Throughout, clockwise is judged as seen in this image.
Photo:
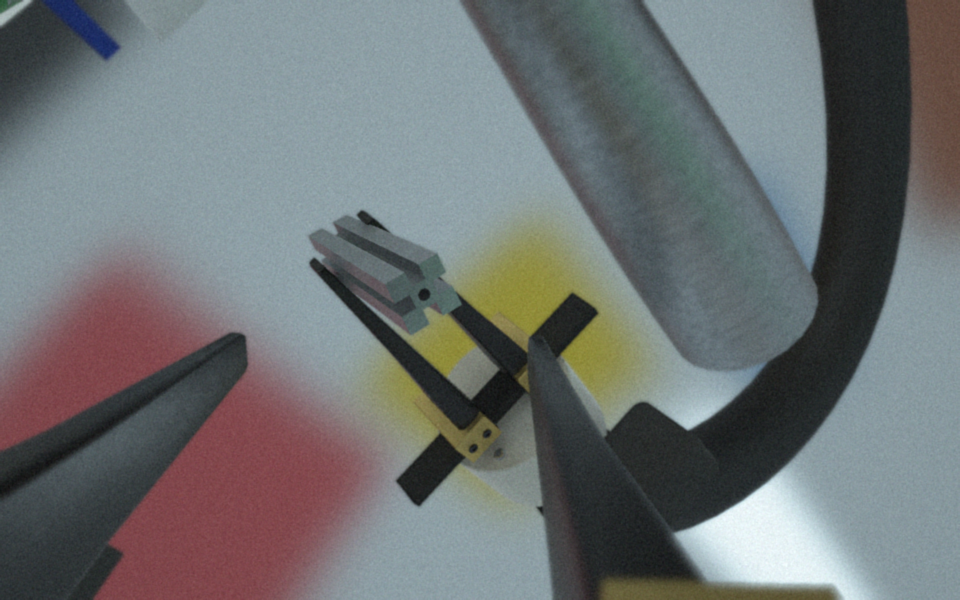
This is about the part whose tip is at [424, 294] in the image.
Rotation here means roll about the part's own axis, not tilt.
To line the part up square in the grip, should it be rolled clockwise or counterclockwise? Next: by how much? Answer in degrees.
18° counterclockwise
